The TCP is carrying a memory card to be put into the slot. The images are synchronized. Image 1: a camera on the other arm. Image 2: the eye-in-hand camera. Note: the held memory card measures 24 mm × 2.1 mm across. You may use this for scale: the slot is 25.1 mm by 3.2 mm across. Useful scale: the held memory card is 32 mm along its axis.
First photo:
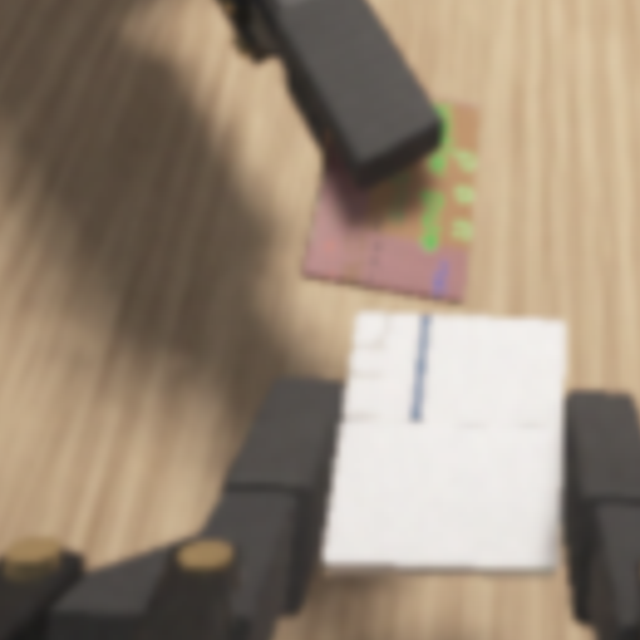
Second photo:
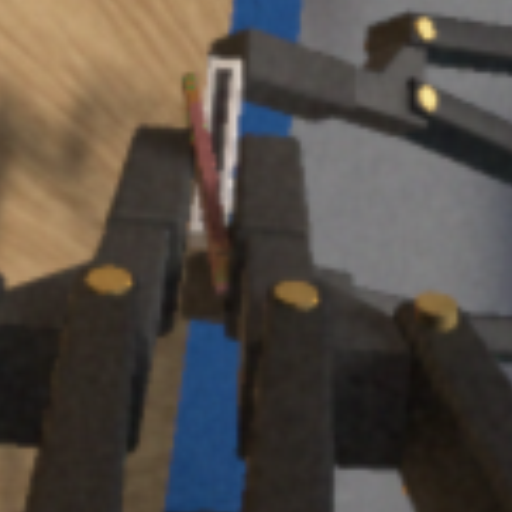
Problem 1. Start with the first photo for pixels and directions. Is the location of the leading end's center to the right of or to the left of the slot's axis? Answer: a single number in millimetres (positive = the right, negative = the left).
-11.4

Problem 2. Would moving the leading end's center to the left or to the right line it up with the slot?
Right

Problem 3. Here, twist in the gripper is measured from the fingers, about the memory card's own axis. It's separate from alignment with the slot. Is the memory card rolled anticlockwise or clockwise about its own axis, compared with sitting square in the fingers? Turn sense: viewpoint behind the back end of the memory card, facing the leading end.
Anticlockwise

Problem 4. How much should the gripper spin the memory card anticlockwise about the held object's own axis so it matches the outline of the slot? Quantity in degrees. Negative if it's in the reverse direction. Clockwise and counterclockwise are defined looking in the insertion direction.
-18.8
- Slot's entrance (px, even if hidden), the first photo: (461, 324)
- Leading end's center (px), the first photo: (384, 290)
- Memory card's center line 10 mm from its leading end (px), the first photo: (392, 223)
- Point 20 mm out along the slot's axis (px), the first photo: (472, 191)
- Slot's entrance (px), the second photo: (216, 141)
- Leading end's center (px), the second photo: (206, 208)
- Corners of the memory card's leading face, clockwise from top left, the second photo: (185, 134), (197, 131), (229, 288), (216, 292)
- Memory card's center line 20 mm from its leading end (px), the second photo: (206, 178)
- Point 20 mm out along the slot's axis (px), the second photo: (217, 107)
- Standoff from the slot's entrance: 4.4 mm
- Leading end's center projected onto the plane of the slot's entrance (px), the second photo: (206, 214)
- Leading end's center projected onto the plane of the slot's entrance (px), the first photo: (380, 322)
